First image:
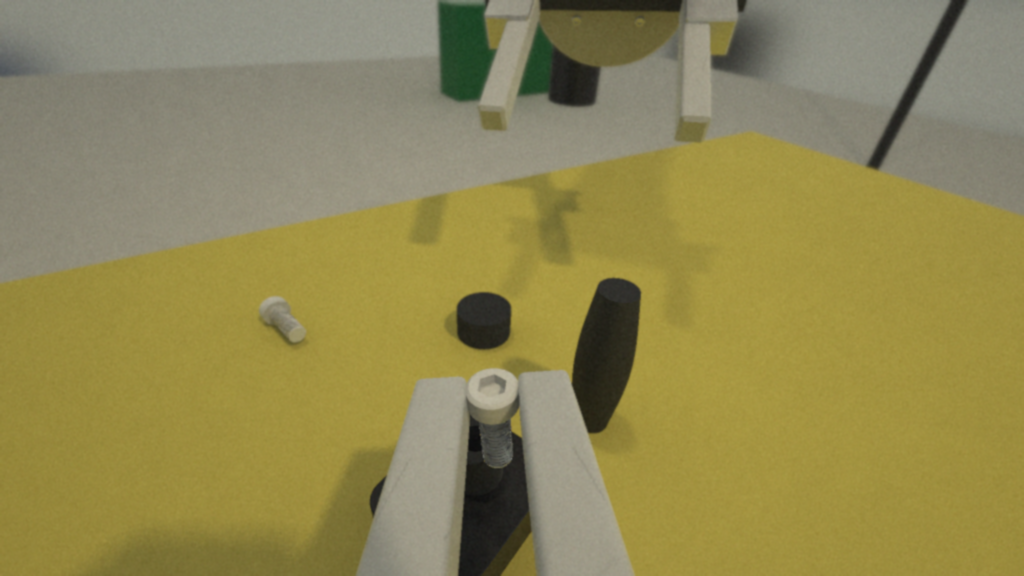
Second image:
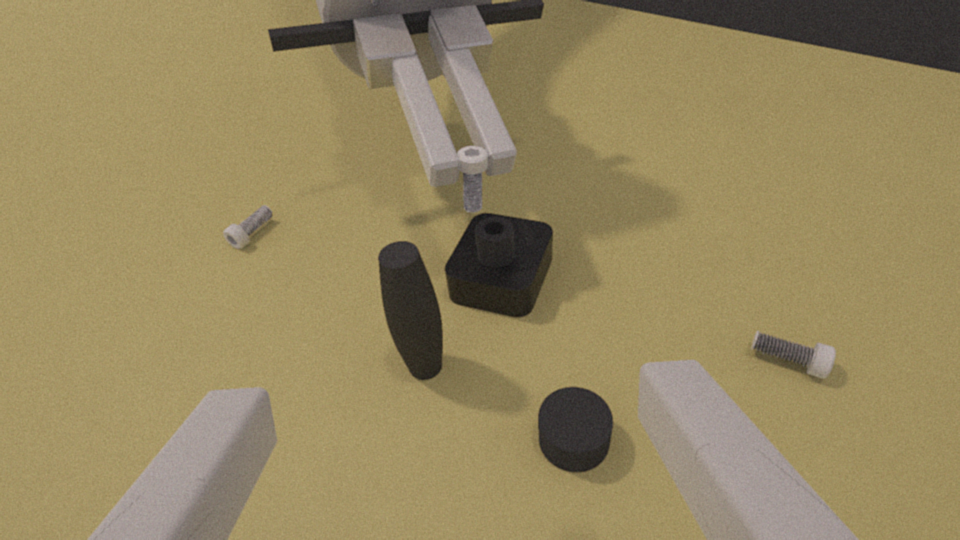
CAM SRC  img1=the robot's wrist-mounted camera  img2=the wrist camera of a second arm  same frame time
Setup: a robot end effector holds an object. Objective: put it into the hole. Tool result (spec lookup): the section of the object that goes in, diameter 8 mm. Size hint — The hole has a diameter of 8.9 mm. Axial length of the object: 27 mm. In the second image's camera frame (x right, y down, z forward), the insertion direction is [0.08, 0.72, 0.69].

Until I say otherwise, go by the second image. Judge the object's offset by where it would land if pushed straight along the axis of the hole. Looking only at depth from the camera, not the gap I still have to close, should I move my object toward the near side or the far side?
Toward the near side.

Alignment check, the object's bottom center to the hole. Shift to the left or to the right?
Right

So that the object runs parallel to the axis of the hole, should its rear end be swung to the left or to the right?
Left

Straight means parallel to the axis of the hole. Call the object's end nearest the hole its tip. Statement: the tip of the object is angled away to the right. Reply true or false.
false
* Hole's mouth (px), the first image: [476, 438]
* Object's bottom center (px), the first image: [497, 455]
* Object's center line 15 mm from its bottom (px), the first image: [494, 418]
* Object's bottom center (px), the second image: [473, 207]
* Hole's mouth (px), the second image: [494, 228]
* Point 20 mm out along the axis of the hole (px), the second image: [491, 189]
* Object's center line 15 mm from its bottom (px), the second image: [472, 177]
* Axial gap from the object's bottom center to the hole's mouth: 6 mm
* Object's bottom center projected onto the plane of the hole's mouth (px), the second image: [474, 218]
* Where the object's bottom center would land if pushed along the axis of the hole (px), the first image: [497, 468]
